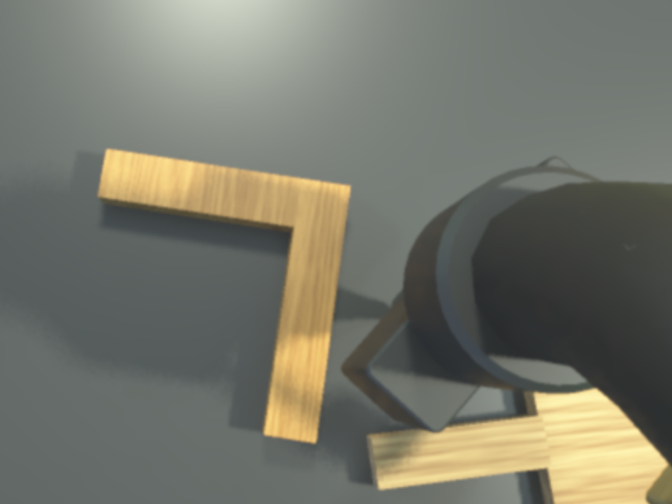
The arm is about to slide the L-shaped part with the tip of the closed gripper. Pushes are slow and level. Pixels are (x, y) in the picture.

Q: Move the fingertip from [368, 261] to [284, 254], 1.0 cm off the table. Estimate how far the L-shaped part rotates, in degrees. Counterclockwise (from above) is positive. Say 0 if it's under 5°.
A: 0
